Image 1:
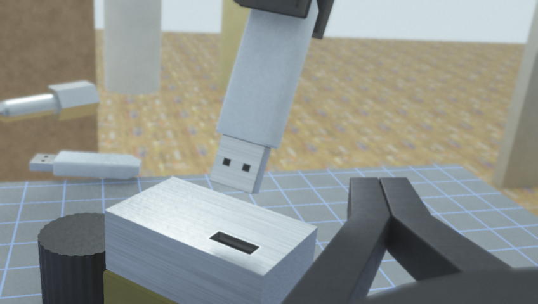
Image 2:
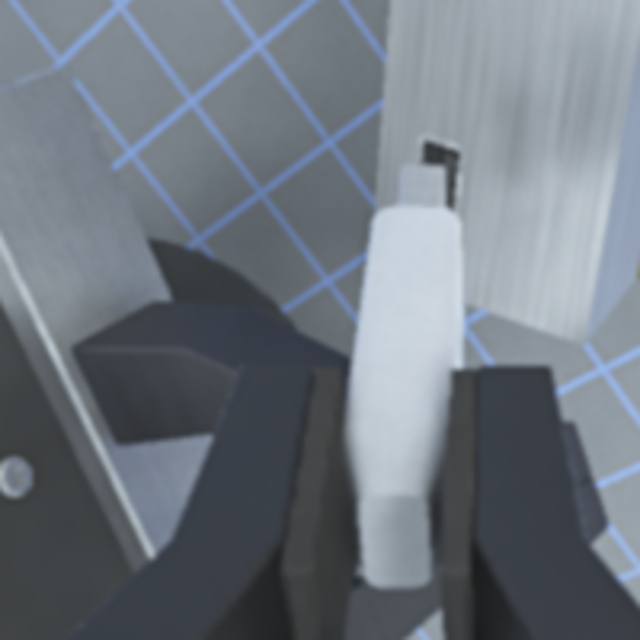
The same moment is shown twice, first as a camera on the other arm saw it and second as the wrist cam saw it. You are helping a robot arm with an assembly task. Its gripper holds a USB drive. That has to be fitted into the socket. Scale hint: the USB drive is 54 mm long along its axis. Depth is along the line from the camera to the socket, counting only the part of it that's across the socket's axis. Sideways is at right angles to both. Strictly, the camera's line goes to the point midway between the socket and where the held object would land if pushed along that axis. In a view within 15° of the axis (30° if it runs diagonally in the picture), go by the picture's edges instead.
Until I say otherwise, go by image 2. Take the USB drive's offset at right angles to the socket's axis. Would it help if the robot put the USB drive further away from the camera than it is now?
Yes
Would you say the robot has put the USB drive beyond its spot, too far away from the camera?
No
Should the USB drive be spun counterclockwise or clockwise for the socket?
Clockwise
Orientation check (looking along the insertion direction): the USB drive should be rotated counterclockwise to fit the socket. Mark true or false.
False
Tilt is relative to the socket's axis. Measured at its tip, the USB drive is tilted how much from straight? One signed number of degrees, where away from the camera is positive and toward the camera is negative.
+15°
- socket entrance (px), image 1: [234, 242]
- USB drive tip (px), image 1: [233, 187]
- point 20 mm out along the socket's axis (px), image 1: [239, 167]
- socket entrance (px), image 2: [436, 193]
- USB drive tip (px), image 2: [424, 216]
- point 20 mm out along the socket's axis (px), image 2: [353, 266]
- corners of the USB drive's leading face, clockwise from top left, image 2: [400, 164], [444, 164], [447, 266], [406, 266]
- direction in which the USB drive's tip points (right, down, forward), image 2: [-0.03, -0.65, 0.76]
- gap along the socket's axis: 12 mm
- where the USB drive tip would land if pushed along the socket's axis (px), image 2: [472, 173]
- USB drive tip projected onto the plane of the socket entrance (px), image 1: [230, 231]
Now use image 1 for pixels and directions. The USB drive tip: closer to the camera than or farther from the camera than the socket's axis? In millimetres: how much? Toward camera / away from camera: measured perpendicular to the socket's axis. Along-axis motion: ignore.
farther, 6 mm
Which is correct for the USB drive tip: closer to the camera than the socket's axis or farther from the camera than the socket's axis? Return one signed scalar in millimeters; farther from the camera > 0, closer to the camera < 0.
6
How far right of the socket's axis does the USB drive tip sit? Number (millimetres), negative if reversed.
-1
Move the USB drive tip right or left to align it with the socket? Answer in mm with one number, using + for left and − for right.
-1
